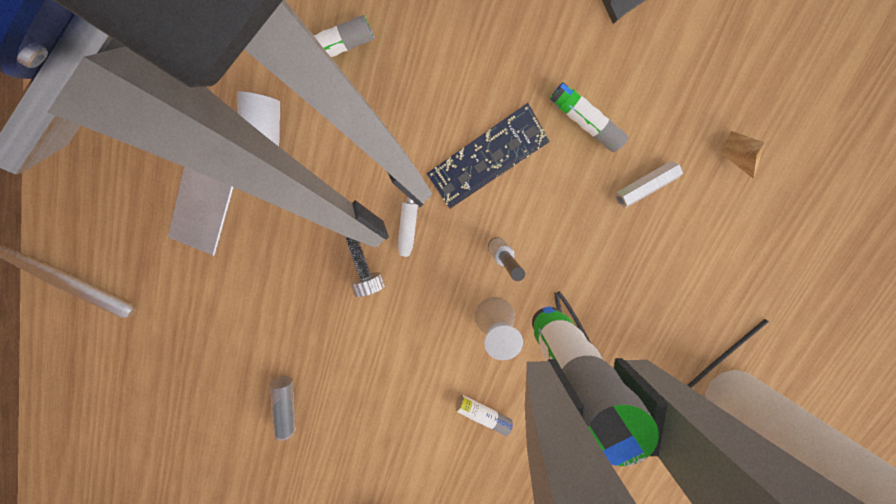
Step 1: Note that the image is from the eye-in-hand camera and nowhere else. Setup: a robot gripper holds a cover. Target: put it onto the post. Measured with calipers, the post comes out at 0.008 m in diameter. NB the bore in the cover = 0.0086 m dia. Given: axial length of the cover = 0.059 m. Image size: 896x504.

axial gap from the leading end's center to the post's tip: 52.0 mm
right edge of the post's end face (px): x=525, y=274
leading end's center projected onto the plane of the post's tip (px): x=517, y=278
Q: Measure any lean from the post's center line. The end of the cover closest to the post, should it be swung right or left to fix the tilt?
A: It should be swung left.
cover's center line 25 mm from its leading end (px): x=568, y=353
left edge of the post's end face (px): x=510, y=274
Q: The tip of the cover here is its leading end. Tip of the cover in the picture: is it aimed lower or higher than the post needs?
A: lower
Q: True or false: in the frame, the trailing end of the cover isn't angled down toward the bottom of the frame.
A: True
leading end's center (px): x=548, y=322
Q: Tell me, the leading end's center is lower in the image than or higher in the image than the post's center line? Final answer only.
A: lower
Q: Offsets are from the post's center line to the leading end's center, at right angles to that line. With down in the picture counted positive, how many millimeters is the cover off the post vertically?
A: 2.5 mm
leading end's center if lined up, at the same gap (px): x=549, y=316
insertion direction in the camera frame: [0.00, -0.23, 0.97]
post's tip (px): x=518, y=274
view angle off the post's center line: 22°
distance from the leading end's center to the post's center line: 2.5 mm
